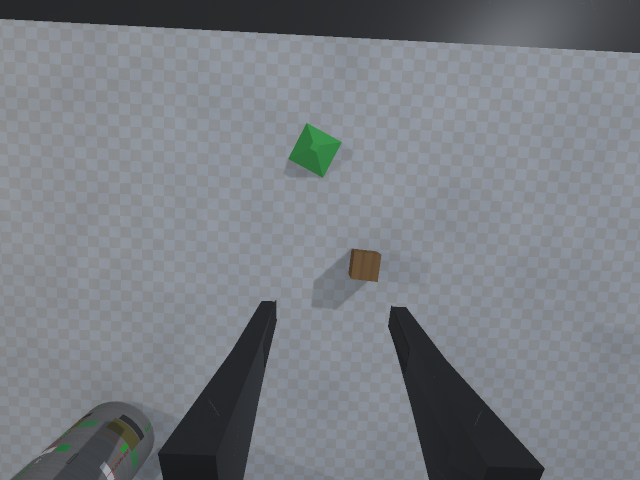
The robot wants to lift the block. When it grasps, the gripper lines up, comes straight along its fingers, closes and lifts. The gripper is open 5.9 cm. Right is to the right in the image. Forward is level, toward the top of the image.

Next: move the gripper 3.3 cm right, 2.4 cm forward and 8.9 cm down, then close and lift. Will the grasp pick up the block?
Yes.

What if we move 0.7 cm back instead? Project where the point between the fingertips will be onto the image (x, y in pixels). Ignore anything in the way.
(333, 327)

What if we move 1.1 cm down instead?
(332, 306)

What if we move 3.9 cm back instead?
(333, 385)

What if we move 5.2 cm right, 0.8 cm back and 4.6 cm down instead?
(405, 301)

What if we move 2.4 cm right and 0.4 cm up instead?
(380, 315)

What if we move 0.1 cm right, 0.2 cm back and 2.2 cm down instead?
(333, 304)

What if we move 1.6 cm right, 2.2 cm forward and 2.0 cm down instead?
(358, 265)

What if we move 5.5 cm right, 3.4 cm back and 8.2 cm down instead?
(395, 320)
